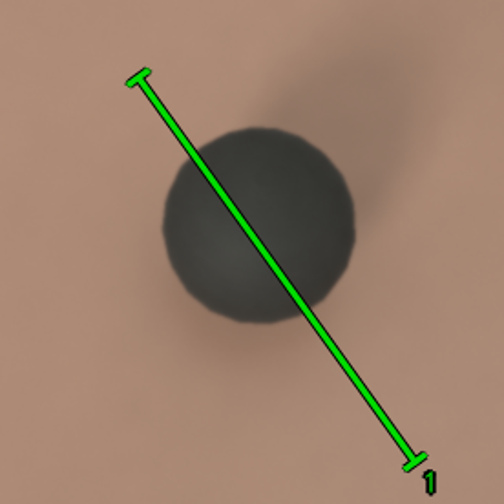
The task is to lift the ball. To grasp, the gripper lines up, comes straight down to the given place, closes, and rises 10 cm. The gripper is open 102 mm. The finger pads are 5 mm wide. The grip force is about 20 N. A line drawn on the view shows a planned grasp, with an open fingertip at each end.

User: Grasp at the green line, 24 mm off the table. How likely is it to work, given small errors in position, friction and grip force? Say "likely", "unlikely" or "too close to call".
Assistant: likely
